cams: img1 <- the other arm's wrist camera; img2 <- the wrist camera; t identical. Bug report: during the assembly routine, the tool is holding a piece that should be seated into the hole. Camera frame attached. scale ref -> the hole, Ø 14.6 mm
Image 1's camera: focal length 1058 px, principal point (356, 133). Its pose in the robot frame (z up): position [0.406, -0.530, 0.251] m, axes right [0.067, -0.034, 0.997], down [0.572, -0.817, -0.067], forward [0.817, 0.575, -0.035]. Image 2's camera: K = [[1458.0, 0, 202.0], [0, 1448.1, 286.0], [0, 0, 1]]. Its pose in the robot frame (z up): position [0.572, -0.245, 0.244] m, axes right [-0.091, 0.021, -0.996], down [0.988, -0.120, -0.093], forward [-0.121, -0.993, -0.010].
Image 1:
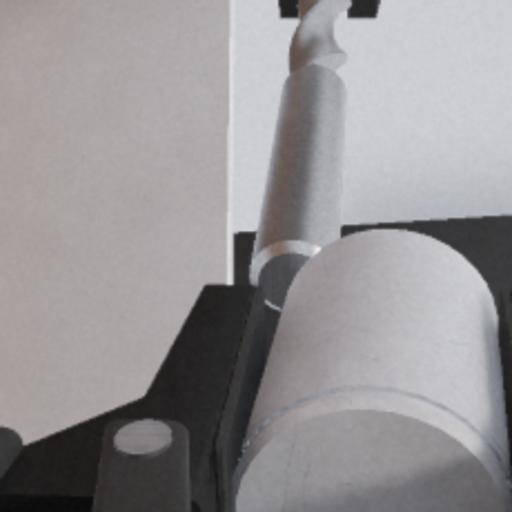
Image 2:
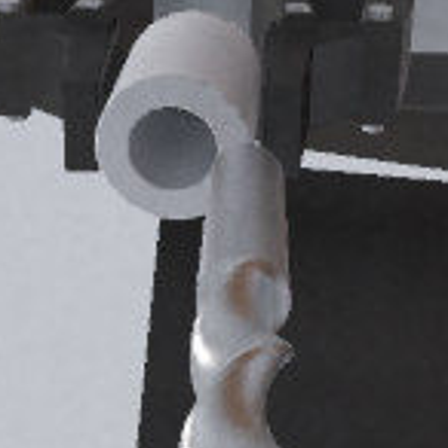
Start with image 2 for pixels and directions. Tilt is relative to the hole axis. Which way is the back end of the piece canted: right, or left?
It's canted right.
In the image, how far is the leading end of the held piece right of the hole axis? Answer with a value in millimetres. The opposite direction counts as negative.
12.5
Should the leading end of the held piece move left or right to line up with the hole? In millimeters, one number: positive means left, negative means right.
12.5
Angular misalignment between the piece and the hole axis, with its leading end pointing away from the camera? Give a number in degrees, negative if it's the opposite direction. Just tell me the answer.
9
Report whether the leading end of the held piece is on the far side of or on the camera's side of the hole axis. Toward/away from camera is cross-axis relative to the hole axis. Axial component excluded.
Camera's side
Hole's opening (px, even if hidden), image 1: (389, 325)
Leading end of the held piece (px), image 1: (293, 282)
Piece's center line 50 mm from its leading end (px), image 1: (312, 108)
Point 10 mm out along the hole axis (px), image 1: (393, 285)
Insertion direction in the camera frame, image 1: [-0.08, 0.34, -0.94]
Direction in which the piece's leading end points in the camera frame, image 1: [-0.01, 0.47, -0.88]
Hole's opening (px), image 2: (172, 149)
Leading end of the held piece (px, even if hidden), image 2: (246, 176)
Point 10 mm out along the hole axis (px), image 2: (164, 174)
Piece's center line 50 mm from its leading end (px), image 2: (243, 285)
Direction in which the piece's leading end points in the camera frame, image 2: [0.04, -0.34, 0.94]
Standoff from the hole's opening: 9.5 mm
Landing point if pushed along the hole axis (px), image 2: (251, 152)
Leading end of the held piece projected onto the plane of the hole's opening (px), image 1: (282, 319)
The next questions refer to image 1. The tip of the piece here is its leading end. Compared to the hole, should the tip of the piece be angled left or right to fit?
Left.
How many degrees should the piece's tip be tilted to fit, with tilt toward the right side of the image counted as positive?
-5°
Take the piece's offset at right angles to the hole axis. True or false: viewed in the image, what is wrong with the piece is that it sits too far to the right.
False
